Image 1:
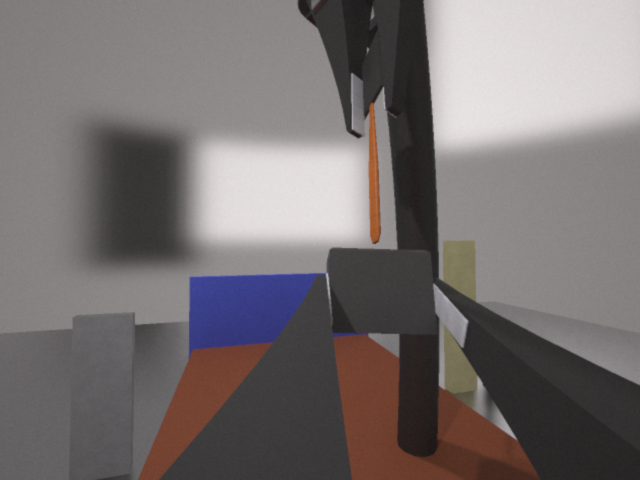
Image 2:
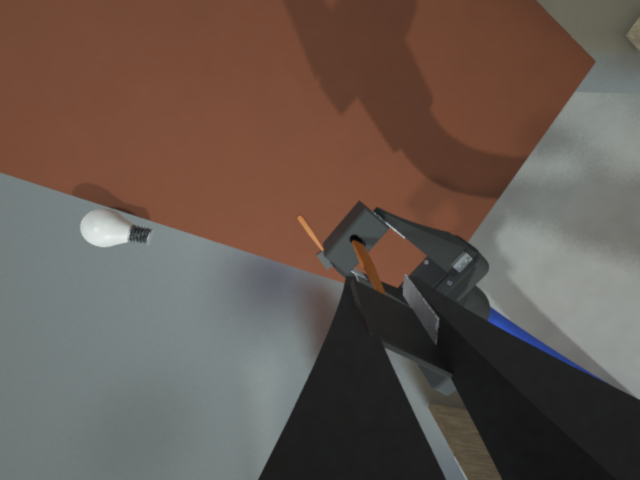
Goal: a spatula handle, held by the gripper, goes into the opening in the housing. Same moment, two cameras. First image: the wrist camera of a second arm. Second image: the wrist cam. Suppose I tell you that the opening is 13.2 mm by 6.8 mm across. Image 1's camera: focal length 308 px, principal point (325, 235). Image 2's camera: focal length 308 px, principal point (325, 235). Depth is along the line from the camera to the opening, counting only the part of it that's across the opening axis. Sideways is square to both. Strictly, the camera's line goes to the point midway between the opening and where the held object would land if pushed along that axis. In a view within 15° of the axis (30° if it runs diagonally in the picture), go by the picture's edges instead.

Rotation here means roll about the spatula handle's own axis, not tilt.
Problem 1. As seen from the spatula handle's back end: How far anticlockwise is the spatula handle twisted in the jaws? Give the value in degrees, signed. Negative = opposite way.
-27.8
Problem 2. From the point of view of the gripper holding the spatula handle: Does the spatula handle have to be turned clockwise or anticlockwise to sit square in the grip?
anticlockwise
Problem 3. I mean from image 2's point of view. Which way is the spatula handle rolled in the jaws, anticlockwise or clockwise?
clockwise
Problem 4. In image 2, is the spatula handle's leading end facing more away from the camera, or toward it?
away
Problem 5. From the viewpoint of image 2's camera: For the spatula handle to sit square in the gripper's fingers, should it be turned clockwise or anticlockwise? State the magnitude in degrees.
27.8° anticlockwise
